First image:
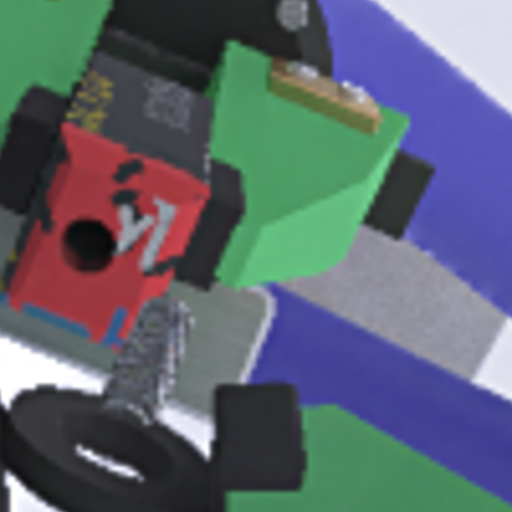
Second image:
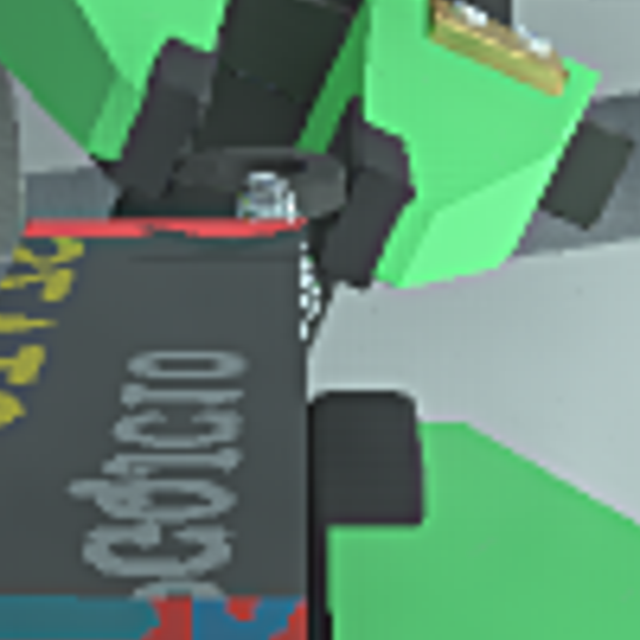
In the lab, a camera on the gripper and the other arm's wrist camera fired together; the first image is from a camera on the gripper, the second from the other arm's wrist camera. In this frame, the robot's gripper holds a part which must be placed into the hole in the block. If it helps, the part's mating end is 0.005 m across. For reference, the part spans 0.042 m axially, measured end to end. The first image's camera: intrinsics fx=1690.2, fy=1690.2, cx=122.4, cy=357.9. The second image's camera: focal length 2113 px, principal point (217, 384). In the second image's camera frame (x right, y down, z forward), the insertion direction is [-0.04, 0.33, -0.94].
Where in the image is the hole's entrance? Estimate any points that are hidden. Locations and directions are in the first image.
(88, 246)
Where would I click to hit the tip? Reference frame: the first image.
(164, 321)
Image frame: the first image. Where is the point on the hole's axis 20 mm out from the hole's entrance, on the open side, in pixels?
(72, 302)
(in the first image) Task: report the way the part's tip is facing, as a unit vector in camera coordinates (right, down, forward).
[0.13, -0.30, 0.94]
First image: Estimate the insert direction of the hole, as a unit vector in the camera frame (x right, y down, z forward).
[0.05, -0.32, 0.94]
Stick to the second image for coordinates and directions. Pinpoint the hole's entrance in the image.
(156, 368)
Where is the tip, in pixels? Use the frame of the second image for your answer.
(286, 299)
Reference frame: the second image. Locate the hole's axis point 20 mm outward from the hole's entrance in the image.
(176, 277)
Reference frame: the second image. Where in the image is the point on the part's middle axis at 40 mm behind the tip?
(255, 167)
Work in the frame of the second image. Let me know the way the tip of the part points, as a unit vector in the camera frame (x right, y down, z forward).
[0.04, 0.34, -0.94]
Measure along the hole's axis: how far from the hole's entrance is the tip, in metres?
0.0280 m
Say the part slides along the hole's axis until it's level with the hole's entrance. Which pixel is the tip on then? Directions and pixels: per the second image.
(281, 430)
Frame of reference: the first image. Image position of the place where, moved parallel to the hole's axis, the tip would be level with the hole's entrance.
(172, 239)
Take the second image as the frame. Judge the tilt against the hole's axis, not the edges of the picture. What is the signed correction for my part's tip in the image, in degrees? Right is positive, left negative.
-5°
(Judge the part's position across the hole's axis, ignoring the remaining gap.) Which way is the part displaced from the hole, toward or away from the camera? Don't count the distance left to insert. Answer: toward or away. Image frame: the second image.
away
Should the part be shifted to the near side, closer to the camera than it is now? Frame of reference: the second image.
Yes
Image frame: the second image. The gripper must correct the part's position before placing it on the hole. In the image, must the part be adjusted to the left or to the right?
To the left
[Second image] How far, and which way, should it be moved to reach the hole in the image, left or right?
8.2 mm left
